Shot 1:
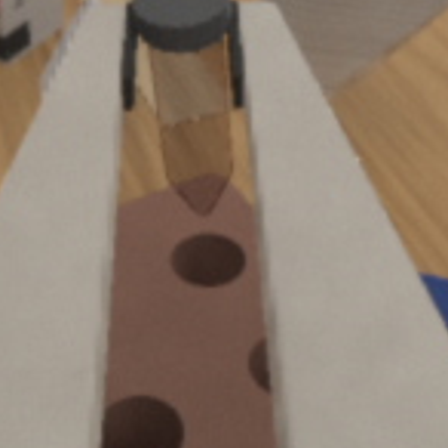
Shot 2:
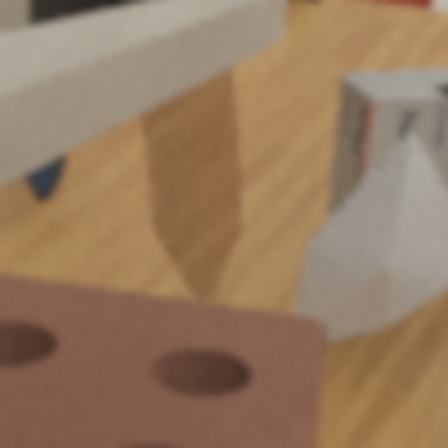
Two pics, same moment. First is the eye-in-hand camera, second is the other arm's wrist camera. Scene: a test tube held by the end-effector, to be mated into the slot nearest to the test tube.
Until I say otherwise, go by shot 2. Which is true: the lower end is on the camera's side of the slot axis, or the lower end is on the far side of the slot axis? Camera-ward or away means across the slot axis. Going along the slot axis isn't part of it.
far side
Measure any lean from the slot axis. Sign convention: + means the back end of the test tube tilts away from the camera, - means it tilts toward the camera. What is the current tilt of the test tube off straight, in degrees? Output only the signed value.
-2.4
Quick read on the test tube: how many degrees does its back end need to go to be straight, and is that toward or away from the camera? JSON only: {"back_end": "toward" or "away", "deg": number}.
{"back_end": "away", "deg": 2.4}
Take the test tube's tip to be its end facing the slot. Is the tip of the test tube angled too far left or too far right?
Too far right
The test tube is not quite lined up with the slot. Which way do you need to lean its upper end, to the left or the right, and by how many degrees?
To the right, 7.4°
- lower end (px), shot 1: (203, 211)
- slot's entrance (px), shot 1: (208, 259)
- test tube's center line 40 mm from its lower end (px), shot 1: (185, 43)
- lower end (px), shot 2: (204, 294)
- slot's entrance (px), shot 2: (201, 372)
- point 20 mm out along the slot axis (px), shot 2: (208, 243)
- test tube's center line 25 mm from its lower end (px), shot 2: (189, 126)
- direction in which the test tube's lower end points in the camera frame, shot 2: [0.08, 0.83, 0.54]
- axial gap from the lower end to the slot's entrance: 11.7 mm
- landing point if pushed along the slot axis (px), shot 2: (200, 368)
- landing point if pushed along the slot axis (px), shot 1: (203, 256)
